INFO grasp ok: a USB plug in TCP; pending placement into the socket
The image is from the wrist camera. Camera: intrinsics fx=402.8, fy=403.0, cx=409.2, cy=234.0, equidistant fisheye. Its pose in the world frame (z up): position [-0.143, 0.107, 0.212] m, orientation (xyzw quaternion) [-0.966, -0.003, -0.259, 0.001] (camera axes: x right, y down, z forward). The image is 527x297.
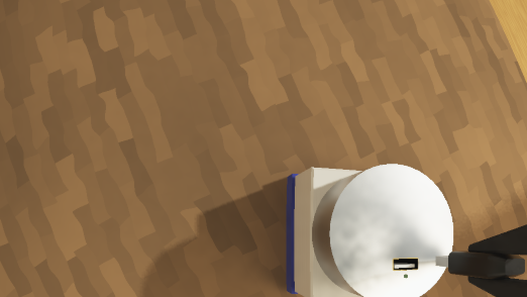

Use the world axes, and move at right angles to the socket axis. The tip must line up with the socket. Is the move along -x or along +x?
-x

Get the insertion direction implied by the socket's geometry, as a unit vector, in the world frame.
[0.00, 0.00, -1.00]

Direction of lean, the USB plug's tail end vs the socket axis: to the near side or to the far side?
Far side

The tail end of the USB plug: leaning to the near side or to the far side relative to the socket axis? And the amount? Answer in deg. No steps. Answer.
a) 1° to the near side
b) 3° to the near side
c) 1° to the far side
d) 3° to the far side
d

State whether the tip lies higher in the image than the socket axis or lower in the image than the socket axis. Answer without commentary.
Higher

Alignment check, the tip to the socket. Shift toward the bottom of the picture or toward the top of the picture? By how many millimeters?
3.5 mm down

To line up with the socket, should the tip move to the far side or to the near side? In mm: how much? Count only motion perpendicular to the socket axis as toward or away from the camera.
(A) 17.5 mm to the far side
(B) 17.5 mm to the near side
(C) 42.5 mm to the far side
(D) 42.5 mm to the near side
B

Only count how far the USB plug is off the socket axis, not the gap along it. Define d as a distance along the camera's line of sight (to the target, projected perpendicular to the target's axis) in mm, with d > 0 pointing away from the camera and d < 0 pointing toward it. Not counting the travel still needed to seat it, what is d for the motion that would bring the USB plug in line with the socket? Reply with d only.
-17.5

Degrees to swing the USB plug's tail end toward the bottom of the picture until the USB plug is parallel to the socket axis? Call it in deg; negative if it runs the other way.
0

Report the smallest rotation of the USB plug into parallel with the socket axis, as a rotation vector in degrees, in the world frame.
[0, -3, 0]
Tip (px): x=445, y=260
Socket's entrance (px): x=405, y=264
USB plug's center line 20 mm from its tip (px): x=476, y=263
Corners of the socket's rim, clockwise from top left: x=393, y=259, x=417, y=258, x=417, y=269, x=393, y=270
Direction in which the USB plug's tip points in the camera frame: [-0.55, -0.01, 0.84]
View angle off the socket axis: 30°
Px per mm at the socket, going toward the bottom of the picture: 2.3
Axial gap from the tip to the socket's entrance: 4.9 mm
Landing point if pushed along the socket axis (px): x=439, y=259
